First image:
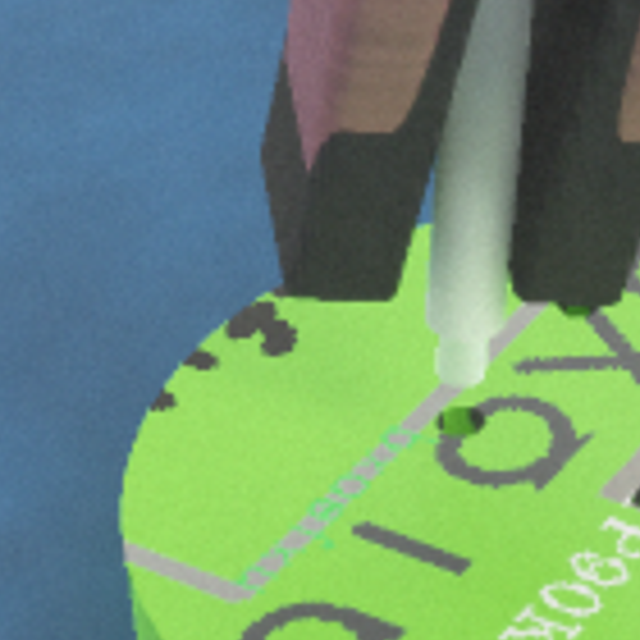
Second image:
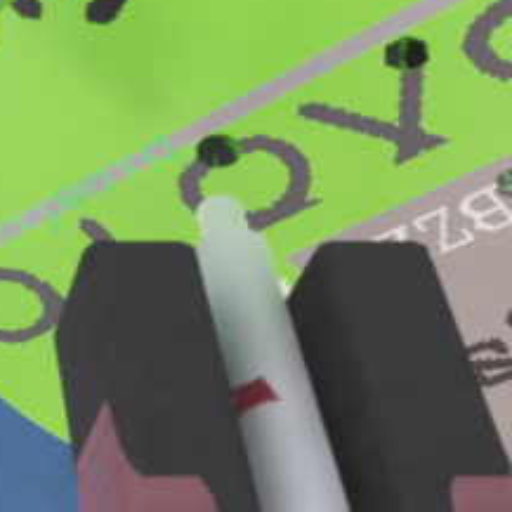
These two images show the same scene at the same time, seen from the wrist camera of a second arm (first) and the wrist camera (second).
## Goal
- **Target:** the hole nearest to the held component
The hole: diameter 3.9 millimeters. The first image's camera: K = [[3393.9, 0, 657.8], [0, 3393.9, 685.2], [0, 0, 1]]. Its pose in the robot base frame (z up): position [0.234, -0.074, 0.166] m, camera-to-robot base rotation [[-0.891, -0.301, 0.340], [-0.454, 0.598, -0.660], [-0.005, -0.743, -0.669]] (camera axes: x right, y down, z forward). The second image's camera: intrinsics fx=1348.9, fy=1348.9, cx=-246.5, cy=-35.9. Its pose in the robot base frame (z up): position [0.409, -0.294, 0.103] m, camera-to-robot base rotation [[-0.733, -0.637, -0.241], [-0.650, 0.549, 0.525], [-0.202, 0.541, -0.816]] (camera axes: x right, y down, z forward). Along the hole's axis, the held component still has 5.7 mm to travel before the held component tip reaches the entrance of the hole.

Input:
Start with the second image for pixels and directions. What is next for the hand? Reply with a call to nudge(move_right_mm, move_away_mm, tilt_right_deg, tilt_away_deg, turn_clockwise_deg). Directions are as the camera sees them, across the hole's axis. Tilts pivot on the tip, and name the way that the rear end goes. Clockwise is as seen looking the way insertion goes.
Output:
nudge(0.5, -1.6, -6, -2, 0)
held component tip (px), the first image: (460, 373)
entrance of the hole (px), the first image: (460, 421)
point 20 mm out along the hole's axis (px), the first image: (448, 201)
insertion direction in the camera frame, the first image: [0.00, 0.74, 0.67]
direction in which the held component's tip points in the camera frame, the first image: [-0.10, 0.76, 0.65]
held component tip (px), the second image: (219, 210)
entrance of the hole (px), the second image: (218, 150)
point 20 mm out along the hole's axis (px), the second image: (240, 326)
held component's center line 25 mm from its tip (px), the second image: (288, 466)
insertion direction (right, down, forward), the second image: [0.20, -0.54, 0.82]
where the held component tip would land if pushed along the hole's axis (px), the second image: (213, 164)
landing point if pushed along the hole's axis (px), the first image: (463, 434)

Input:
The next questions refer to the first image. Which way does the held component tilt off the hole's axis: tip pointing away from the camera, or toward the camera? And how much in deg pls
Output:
toward, 1.0°
